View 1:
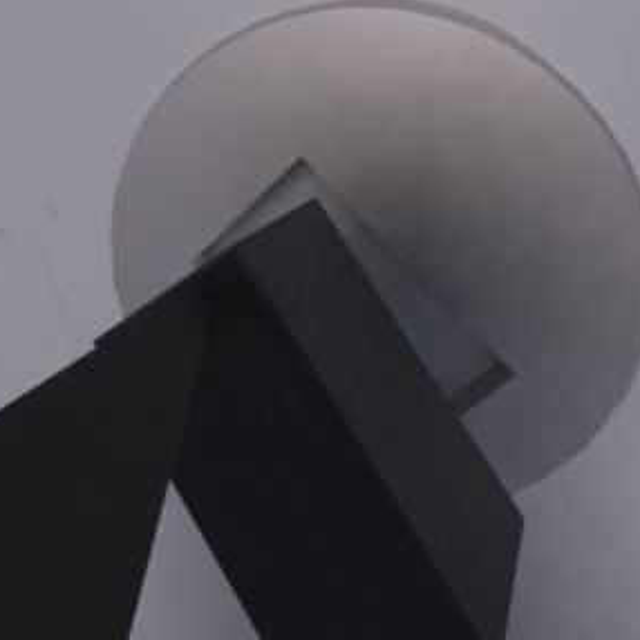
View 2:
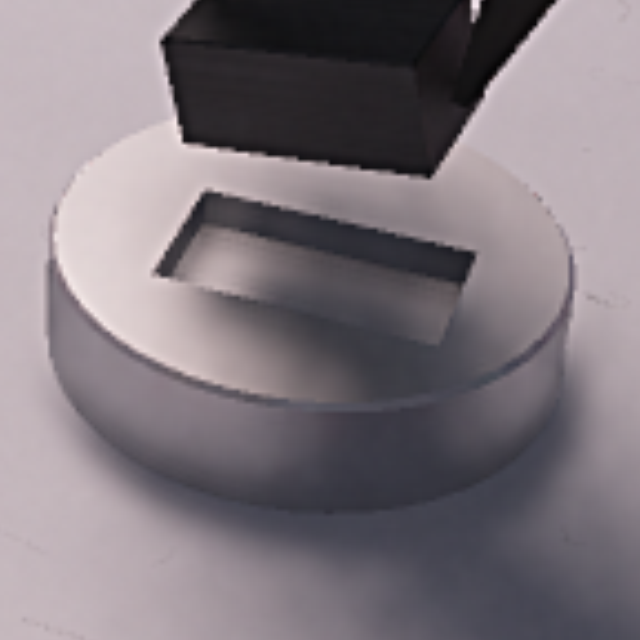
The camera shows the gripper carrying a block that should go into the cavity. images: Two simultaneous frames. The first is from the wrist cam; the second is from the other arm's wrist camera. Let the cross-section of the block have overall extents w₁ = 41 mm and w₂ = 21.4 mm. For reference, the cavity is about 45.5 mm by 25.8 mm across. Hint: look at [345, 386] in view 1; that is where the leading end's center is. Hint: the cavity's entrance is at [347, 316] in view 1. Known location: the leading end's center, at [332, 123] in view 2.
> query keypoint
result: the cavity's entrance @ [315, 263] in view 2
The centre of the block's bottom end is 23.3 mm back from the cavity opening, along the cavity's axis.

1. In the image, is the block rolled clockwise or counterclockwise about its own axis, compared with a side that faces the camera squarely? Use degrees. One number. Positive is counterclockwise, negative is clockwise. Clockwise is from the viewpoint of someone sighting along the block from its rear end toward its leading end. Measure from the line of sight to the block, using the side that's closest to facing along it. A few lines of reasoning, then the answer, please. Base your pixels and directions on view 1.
Across its leading end, its midline runs from [256, 243] to [442, 541]
Square to the camera, that would run from [221, 279] to [488, 509]
So it's rolled about 21° clockwise
Answer: -21

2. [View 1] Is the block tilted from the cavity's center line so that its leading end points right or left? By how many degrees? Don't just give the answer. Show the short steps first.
Leading end at [345, 386]
20 mm back along its center line: [270, 488]
If it were straight, that would be at [313, 513]
The difference has a component of 48.5 px left
At about 11.06 px/mm, that's 48.5 / 11.06 = 4.4 mm
Its rear end leans asin(4.4 / 20) = 13° that way, so its leading end points right
Answer: right, 13 degrees

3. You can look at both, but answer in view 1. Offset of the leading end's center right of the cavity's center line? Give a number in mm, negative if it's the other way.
2.2

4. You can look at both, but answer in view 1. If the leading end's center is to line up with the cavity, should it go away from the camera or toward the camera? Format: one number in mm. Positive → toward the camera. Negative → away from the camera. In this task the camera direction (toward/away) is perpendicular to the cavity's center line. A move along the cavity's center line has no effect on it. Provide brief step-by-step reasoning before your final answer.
View 1: leading end at [345, 386], cavity at [347, 316]
View 2: leading end at [332, 123], cavity at [315, 263]
Let g be the gap along the axis, d the offset away from view 1's camera, and s the offset to the right in view 1
s ≈ 2.2 mm
In view 1 it looks 7.6 mm out along the axis: 0.48 g + 0.88 d - 0.02 s = 7.6
In view 2 it looks 21.6 mm out along the axis: 0.81 g - 0.56 d + 0.17 s = 21.6
Solving: g = 23.4 mm, d = -4.1 mm
Answer: -4.1

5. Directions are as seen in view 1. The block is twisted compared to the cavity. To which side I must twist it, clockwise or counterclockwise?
Counterclockwise
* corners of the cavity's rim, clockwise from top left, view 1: [191, 262], [300, 156], [516, 374], [391, 468]
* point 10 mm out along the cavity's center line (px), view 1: [337, 351]
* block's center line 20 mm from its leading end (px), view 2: [311, 13]
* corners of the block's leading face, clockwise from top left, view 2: [244, 73], [480, 101], [429, 178], [188, 144]
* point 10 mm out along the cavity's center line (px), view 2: [319, 211]
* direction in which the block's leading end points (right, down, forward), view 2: [0.25, 0.84, 0.49]
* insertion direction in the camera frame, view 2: [0.03, 0.86, 0.51]
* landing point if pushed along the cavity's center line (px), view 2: [322, 247]
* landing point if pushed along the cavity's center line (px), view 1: [367, 297]

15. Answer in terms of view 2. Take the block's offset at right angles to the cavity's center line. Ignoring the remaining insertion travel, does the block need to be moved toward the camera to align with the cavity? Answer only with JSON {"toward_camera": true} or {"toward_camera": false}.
{"toward_camera": true}

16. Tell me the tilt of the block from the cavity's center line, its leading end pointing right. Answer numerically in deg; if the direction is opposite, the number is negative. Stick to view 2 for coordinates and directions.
12
